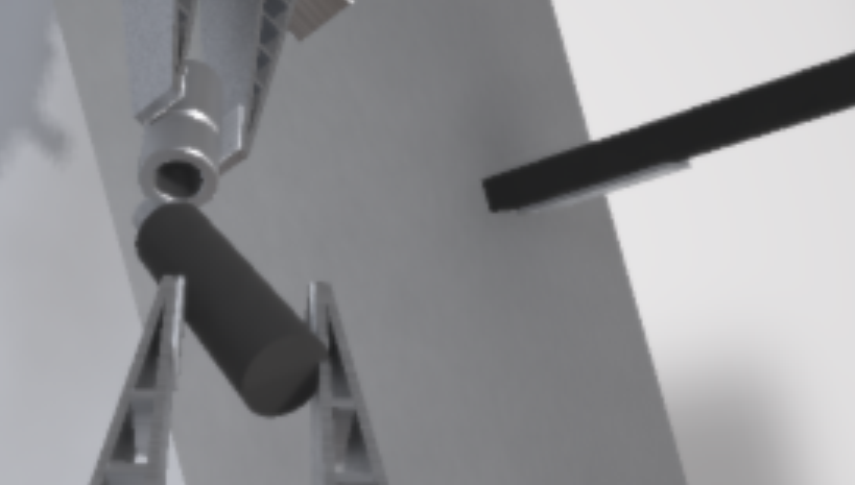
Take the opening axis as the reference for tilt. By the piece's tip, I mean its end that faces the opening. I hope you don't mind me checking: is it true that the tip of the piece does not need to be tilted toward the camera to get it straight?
No

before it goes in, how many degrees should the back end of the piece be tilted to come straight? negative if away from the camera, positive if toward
-20°

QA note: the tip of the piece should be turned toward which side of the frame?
Right

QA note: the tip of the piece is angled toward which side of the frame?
Left

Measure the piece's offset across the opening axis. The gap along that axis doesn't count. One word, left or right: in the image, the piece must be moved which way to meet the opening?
right
